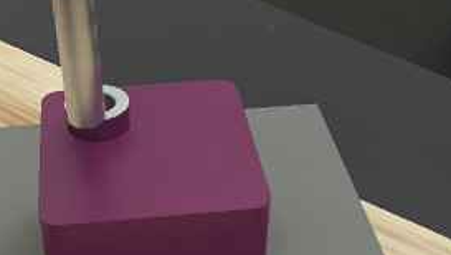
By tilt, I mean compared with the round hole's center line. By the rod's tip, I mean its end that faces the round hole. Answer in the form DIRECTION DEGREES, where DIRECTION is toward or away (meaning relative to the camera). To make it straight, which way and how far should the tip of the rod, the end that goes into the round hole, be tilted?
away 2
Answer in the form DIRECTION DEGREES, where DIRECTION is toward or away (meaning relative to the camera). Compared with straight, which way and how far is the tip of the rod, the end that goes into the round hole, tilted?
toward 2
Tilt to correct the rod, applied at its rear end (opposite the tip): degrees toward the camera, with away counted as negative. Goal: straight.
2°
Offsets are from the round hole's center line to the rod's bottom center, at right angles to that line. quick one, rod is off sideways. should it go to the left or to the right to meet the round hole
to the right
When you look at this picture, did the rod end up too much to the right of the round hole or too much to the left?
left
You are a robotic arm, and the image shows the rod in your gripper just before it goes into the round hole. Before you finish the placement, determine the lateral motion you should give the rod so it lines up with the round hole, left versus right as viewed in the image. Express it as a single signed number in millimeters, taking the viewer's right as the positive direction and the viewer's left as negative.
+3.6 mm
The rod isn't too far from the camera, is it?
No, it isn't.
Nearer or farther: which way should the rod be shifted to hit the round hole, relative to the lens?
Farther
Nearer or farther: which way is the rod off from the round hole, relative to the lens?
Nearer
